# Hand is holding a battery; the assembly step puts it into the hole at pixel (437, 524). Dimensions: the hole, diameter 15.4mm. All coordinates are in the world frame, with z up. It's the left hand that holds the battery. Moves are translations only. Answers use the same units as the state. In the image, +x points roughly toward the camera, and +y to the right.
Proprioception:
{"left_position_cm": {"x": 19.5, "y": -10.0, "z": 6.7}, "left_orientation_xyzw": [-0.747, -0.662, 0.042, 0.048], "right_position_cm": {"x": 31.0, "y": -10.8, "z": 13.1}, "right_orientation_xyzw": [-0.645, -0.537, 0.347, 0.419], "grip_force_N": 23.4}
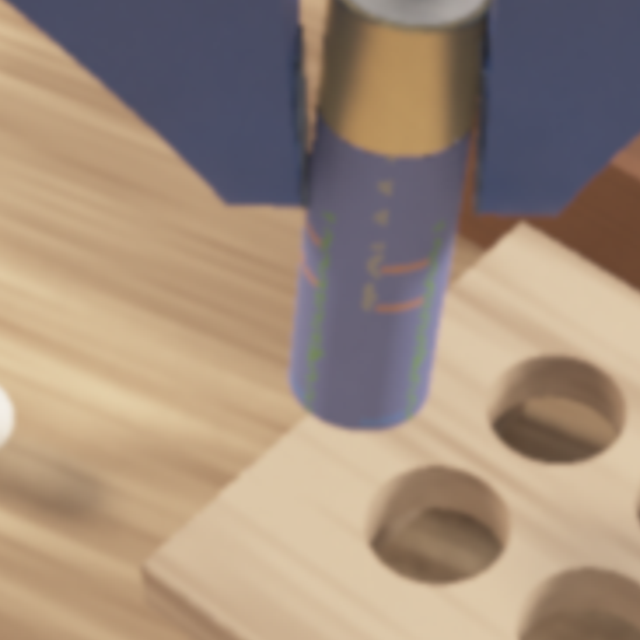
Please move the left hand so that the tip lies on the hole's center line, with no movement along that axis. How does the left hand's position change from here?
{"x": 0.8, "y": 0.7, "z": 0.0}
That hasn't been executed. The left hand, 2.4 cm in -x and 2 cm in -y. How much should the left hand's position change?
{"x": -2.4, "y": -2.0, "z": 0.0}
